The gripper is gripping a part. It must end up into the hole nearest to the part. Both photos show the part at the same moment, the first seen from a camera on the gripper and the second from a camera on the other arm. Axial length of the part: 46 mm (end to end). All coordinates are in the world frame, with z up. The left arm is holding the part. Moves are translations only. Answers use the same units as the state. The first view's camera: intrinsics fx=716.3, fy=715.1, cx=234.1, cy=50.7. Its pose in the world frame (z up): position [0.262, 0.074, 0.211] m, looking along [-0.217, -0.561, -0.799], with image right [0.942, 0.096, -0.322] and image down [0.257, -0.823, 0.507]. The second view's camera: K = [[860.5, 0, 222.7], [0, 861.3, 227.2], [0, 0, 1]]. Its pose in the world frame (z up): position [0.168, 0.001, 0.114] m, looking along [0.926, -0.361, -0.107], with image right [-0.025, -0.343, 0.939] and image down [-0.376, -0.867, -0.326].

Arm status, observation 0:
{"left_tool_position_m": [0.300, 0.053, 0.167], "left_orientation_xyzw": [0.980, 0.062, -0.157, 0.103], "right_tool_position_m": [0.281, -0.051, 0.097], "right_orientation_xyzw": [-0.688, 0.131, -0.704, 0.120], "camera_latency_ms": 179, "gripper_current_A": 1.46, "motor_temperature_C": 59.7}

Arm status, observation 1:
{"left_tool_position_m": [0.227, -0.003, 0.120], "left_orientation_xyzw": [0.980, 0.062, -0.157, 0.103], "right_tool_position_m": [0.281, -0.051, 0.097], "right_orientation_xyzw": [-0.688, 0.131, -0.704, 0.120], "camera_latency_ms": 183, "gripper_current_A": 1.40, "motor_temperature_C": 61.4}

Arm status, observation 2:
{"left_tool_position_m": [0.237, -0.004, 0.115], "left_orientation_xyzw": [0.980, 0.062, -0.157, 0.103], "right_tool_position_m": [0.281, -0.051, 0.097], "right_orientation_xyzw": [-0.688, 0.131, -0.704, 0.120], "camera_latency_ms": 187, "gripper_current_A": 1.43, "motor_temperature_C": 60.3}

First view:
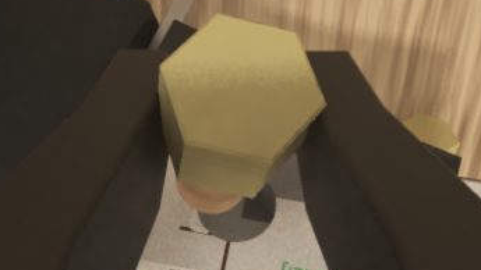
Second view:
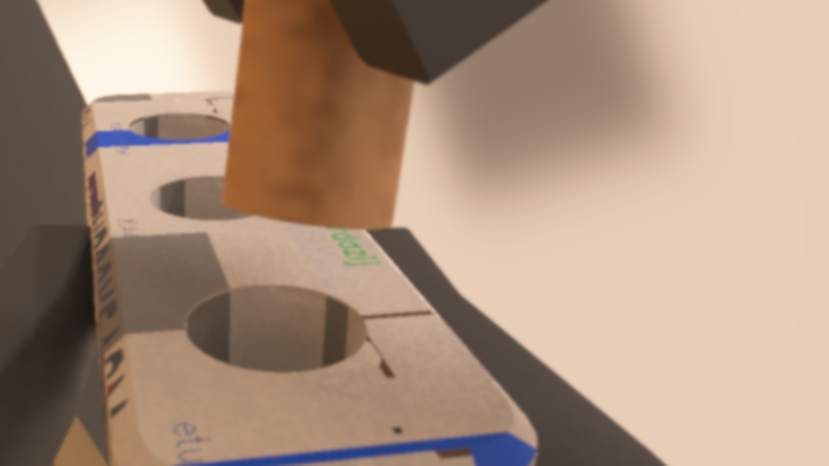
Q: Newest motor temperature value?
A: 60.3 C

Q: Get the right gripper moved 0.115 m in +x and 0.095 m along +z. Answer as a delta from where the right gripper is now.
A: [0.115, 0.000, 0.095]

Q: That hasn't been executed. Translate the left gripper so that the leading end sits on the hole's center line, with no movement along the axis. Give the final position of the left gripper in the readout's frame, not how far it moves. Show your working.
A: Now at [0.237, -0.004, 0.115]
Move by [0.004, 0.001, -0.002]
x: 0.237 + 0.004 = 0.241
y: -0.004 + 0.001 = -0.003
z: 0.115 - 0.002 = 0.113
So: [0.241, -0.003, 0.113]
